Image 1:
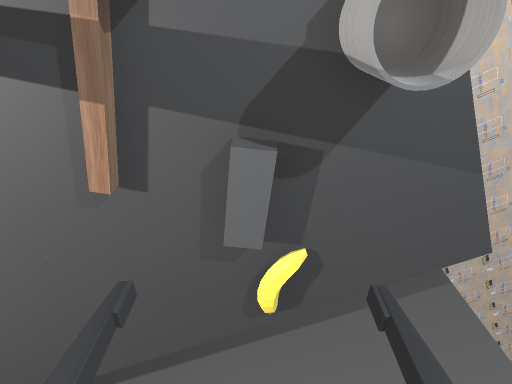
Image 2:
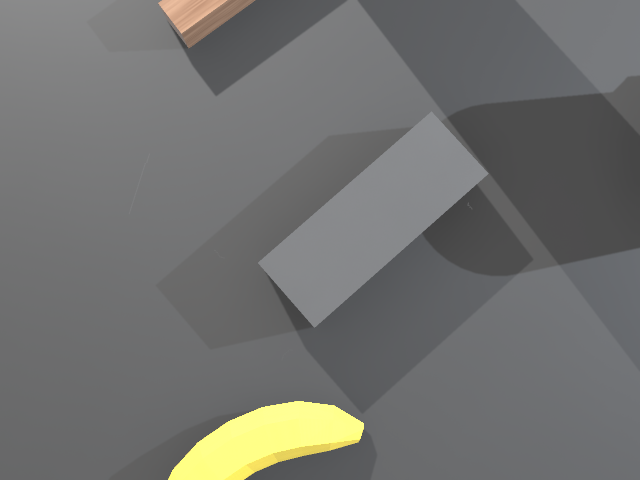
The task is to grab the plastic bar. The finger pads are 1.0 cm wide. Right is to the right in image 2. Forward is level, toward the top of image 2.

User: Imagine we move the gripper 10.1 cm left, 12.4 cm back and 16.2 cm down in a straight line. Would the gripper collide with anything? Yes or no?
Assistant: No
